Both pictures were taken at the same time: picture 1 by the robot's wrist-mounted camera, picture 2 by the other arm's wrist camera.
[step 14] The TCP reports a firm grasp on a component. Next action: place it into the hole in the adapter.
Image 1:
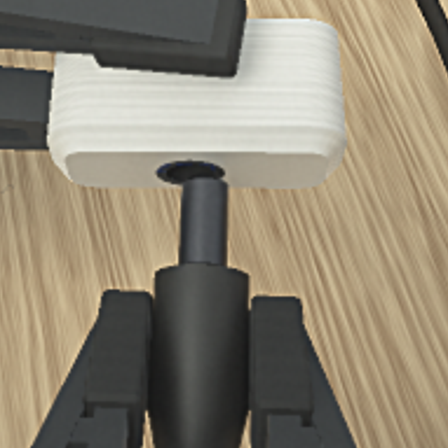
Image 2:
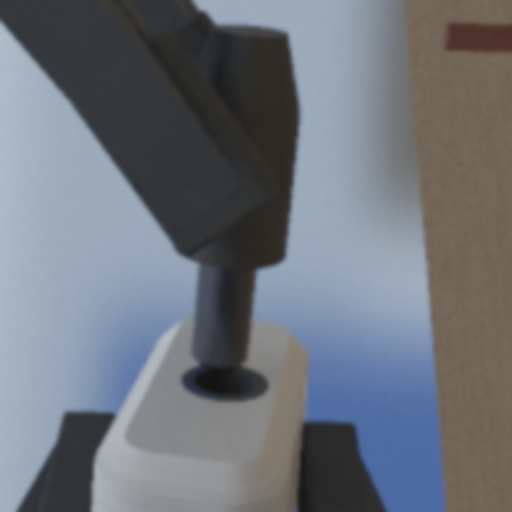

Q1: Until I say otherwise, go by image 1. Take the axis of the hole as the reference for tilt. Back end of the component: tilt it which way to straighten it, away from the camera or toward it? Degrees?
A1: Toward the camera, 2°

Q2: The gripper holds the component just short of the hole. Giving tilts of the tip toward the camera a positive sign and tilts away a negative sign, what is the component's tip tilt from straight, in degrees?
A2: +2°

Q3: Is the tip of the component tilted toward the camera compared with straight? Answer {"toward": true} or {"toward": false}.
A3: {"toward": true}

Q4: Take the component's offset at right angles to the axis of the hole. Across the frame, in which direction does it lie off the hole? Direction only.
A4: right

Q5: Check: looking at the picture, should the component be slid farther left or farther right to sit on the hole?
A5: Farther left

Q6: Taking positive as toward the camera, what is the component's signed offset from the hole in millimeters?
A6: +1.0 mm

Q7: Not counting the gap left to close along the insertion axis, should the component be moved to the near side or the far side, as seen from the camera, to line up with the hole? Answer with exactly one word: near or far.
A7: far

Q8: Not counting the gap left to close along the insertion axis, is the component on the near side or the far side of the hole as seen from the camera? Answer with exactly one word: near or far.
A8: near

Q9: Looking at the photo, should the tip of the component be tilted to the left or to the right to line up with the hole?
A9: To the left.
